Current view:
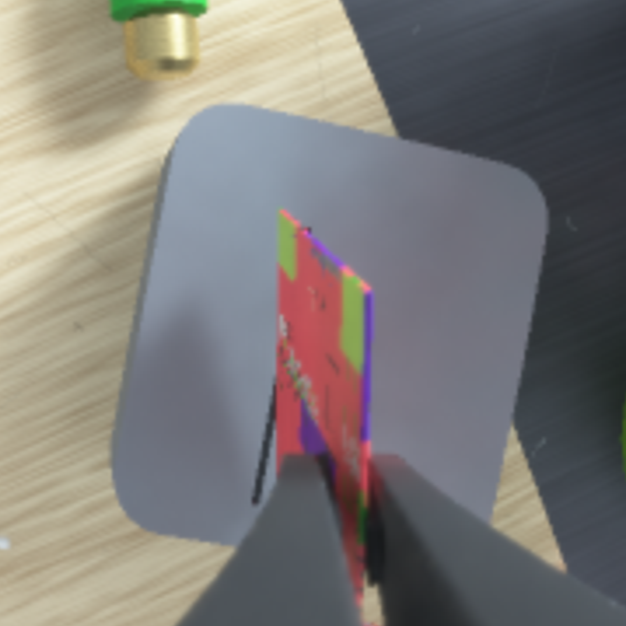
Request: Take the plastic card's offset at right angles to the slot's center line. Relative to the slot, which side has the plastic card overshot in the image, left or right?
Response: Left
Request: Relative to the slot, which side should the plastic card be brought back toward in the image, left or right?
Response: Right
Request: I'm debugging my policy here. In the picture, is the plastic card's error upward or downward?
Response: Upward
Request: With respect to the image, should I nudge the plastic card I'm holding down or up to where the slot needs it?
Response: down
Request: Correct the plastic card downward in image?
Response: Yes
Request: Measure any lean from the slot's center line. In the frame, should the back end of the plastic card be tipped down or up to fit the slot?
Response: up
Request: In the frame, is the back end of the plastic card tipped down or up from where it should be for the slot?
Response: down
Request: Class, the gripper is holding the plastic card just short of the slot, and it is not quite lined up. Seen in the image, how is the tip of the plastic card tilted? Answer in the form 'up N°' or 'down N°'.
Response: up 10°
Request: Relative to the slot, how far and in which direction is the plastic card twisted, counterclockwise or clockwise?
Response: It's twisted 12° counterclockwise.
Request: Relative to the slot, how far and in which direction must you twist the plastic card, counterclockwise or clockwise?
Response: Twist it 12° clockwise.
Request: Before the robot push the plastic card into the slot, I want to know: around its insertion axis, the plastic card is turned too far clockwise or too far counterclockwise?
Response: Too far counterclockwise
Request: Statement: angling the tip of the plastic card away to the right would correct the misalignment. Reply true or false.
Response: false
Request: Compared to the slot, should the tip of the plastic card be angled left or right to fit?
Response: Left.
